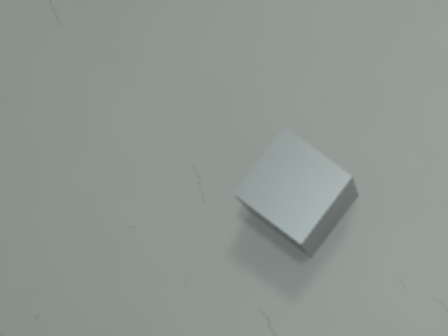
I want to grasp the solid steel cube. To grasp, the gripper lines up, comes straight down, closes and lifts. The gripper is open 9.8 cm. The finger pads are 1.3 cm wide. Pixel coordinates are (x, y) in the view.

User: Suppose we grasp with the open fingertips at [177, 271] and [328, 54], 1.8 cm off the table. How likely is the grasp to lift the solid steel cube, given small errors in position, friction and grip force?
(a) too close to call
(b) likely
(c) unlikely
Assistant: a
